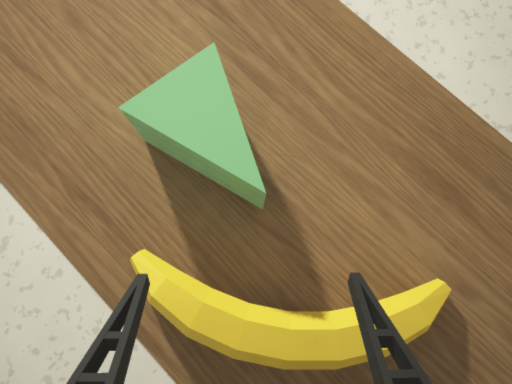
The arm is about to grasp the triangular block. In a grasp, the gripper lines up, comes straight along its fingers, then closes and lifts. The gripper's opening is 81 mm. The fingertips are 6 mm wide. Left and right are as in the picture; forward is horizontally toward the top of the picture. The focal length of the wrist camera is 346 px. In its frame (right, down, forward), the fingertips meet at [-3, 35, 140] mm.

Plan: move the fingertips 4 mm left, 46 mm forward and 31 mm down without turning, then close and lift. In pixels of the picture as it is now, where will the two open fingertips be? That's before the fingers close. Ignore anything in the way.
[163, 186] and [318, 186]

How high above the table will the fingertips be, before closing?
12 mm

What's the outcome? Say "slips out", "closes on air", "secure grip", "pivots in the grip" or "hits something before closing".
secure grip

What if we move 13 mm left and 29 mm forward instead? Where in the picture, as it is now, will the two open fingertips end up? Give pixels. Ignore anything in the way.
[123, 207] and [314, 206]

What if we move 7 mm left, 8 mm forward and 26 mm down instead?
[150, 260] and [318, 259]
